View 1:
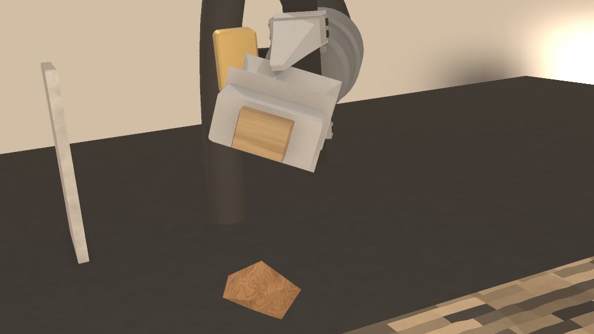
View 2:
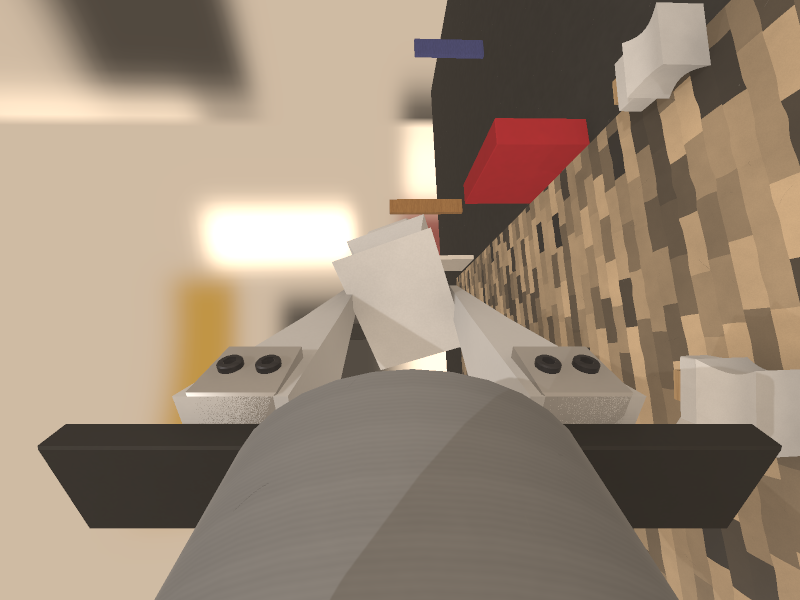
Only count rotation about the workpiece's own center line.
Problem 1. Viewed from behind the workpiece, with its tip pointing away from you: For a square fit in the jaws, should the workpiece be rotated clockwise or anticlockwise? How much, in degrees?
19 deg clockwise

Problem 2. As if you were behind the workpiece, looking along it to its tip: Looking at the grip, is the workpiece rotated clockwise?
No

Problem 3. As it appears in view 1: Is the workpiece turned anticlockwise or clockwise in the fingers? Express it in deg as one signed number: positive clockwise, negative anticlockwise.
19
